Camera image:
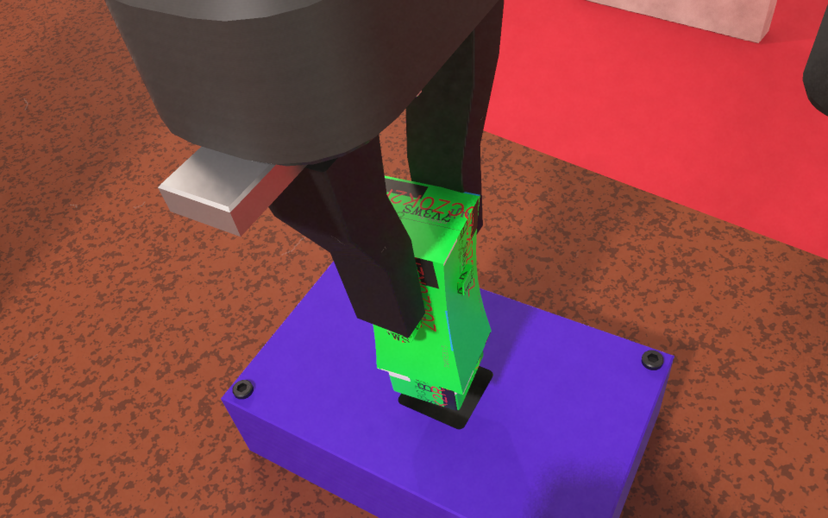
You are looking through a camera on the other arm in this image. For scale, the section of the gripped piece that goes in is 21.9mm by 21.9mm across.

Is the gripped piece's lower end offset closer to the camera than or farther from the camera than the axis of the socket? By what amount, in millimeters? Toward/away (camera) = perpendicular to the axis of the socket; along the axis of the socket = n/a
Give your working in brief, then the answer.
Bottom at (439, 373), socket at (445, 387)
Gap along the axis ≈ 8.6 mm
Pushed straight in, it lands at (441, 388)
Its miss has a component of 0.7 px closer to the camera
Scale that way ≈ 2.69 px/mm
Offset = 0.7 / 2.69 = 0.3 mm
Answer: closer, 0.3 mm
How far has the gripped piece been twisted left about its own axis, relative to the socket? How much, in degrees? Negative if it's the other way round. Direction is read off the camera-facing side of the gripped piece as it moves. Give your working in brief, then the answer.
Across its bottom, its midline runs from (408, 363) to (470, 382)
Matched to the socket, that would run from (410, 361) to (469, 385)
So it's rolled about 6° right
Answer: -6
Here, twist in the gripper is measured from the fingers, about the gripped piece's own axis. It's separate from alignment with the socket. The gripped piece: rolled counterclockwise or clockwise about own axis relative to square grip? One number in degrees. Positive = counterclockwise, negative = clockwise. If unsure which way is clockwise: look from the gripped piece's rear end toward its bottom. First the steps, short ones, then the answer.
Across its bottom, its midline runs from (408, 363) to (470, 382)
Square in the fingers, that would run from (410, 361) to (469, 385)
So it's rolled about 6° counterclockwise
Answer: 6
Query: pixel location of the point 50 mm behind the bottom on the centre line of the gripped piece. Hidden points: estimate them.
(419, 265)
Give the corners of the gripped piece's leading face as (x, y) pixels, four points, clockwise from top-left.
(421, 338), (482, 355), (458, 411), (394, 391)
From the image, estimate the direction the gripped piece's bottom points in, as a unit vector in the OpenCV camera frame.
[0.13, 0.67, 0.74]
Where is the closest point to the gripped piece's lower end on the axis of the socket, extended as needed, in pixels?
(443, 371)
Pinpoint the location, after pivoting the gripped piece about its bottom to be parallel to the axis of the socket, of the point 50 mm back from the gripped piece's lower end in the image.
(423, 263)
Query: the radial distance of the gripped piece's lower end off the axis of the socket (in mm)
1.5 mm
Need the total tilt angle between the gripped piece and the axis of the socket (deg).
1°
